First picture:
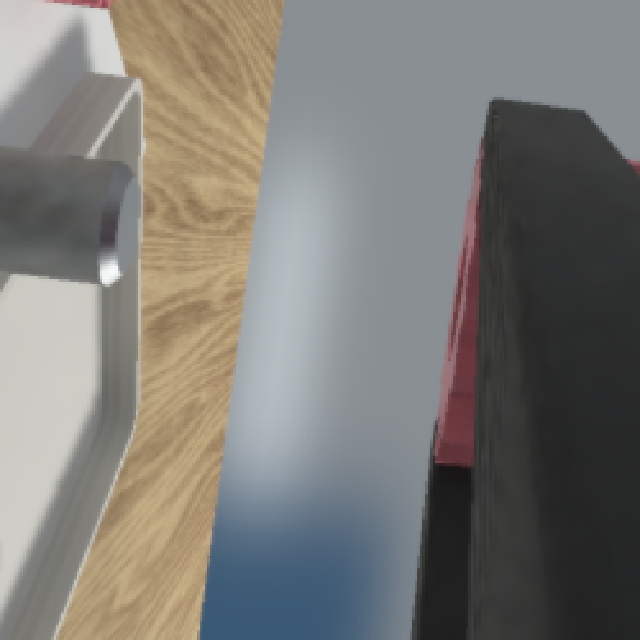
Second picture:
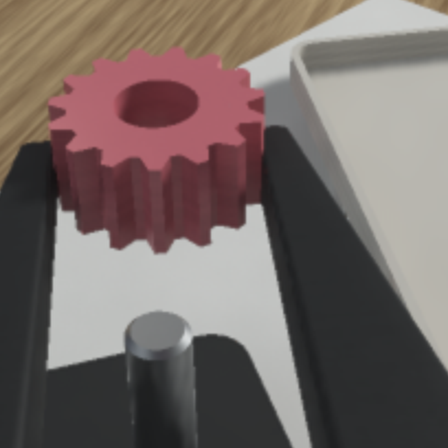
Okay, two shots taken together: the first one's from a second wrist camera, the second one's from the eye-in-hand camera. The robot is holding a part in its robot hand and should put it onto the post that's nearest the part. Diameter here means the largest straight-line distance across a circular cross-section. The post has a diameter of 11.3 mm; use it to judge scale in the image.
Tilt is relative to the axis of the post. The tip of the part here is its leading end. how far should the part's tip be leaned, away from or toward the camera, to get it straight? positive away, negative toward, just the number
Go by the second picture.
-2°
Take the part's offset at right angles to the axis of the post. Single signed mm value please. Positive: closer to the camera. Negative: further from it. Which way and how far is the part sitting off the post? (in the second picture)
1.6
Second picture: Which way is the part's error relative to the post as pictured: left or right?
Right
